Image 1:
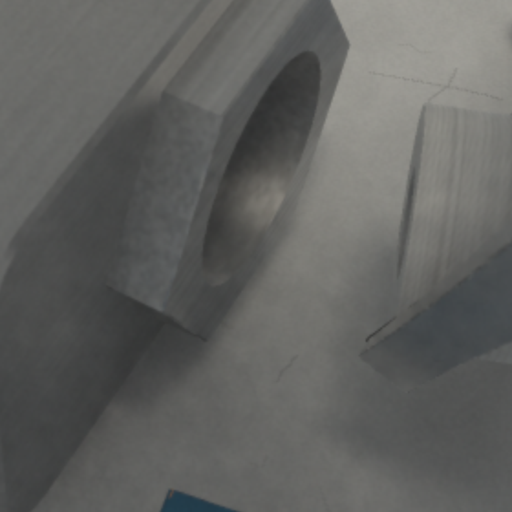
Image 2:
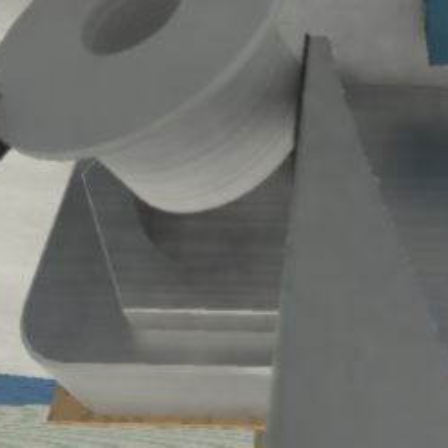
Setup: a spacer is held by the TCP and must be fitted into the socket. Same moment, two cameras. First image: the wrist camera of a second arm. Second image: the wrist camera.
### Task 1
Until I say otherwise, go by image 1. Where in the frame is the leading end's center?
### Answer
(406, 222)
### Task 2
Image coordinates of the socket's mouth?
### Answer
(263, 169)
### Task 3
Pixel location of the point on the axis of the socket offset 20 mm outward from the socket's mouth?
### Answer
(374, 217)
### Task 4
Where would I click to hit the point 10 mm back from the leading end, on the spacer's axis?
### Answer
(470, 232)
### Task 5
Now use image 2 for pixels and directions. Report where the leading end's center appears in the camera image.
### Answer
(215, 118)
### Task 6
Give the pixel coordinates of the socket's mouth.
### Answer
(229, 176)
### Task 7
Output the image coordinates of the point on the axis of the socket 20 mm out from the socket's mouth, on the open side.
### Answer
(219, 124)
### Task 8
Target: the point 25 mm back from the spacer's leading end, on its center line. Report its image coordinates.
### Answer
(147, 31)
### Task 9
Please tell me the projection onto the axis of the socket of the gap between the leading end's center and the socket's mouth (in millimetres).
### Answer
25.2 mm
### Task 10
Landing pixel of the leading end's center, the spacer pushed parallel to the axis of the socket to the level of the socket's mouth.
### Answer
(229, 185)
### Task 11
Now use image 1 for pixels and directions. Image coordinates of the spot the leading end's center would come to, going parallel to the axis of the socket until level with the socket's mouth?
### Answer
(263, 161)
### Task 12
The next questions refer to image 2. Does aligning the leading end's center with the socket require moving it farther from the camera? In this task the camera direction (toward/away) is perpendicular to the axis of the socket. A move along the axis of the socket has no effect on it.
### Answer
Yes
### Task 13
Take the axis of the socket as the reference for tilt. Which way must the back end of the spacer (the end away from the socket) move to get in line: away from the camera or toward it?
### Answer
Toward it
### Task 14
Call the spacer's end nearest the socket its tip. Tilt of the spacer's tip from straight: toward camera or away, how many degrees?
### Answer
Toward, 7°
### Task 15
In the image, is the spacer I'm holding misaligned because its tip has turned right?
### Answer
Yes
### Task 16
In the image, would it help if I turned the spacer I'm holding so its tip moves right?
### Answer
No
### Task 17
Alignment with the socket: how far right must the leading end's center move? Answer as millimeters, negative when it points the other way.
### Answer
0.5
